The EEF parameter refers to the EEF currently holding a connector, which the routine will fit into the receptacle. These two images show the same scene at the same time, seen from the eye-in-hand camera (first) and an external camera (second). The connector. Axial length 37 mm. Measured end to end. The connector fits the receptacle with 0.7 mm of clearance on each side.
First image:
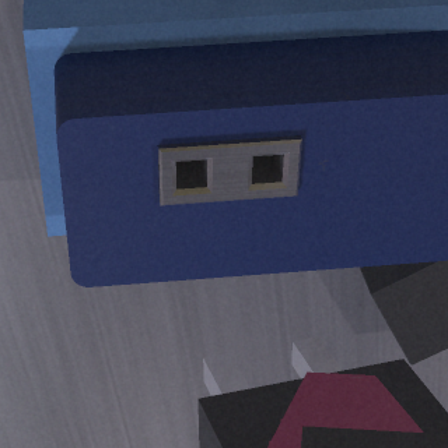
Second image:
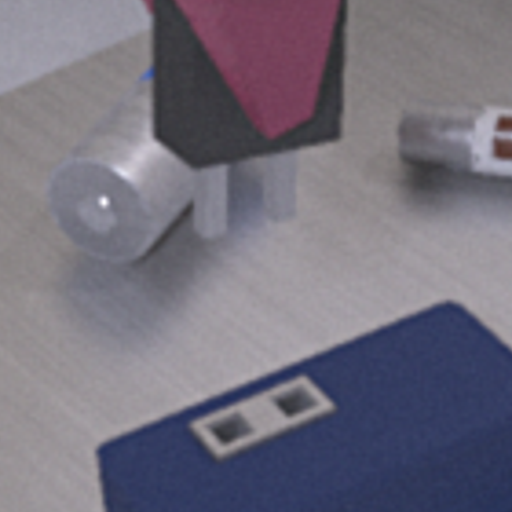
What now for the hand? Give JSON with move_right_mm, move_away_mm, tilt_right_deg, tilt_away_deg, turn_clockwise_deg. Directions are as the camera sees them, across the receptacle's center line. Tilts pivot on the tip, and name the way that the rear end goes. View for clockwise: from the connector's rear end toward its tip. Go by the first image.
{"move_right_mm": 2.5, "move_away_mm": -2.7, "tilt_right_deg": -11, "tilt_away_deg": 4, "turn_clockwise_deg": 0}
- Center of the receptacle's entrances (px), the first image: [230, 174]
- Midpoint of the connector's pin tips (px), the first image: [261, 358]
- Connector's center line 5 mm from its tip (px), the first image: [274, 380]
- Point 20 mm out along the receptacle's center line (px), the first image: [250, 247]
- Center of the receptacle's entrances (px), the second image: [262, 414]
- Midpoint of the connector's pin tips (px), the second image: [245, 224]
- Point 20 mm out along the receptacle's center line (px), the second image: [254, 316]
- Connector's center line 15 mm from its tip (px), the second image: [247, 132]
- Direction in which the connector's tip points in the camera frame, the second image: [-0.02, 0.91, 0.42]
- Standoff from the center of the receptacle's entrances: 40.5 mm
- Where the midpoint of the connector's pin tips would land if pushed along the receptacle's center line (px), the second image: [263, 429]
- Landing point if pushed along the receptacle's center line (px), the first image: [218, 192]
